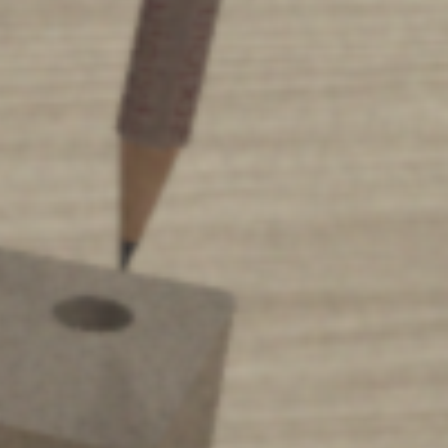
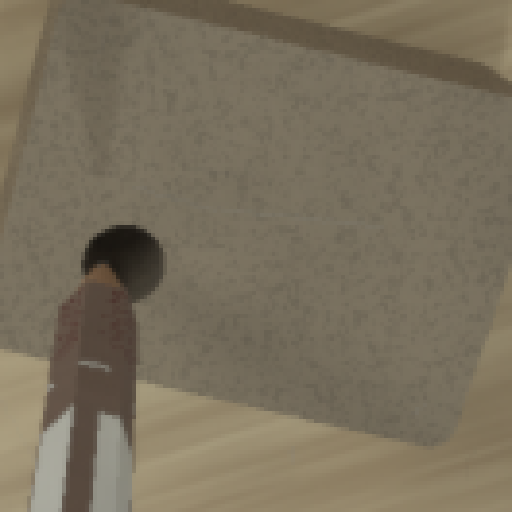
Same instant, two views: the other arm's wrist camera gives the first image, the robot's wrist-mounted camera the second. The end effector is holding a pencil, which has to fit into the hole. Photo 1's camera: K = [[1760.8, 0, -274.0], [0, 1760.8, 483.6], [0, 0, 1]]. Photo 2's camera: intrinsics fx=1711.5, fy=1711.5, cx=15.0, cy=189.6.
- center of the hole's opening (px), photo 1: (93, 314)
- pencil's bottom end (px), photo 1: (122, 269)
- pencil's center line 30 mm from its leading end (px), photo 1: (169, 54)
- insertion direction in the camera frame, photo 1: [0.00, 0.85, 0.53]
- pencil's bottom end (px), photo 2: (103, 262)
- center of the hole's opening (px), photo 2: (123, 264)
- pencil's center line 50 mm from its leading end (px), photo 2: (88, 428)
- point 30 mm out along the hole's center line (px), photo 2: (138, 339)
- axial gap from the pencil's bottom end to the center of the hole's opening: 8.6 mm
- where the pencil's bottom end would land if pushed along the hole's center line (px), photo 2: (100, 243)
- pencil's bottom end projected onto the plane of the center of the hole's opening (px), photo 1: (115, 325)
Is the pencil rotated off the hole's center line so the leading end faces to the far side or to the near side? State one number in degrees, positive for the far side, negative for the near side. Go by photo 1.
-3
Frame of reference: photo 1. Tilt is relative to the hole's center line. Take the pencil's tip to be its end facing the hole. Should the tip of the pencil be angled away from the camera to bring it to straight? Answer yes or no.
yes
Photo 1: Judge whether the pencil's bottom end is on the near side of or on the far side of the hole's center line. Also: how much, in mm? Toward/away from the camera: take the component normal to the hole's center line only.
near side, 3.0 mm
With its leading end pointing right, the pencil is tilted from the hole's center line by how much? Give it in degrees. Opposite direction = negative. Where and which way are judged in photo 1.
-5
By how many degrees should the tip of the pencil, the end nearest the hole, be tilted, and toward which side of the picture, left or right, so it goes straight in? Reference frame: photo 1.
5° to the right
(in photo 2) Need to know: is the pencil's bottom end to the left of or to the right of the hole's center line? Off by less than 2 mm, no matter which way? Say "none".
left
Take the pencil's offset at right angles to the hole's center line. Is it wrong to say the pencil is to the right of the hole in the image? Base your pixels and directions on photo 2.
Yes
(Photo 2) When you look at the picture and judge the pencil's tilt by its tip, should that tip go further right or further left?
The tip should go further left.
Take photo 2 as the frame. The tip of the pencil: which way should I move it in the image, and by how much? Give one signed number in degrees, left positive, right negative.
5°
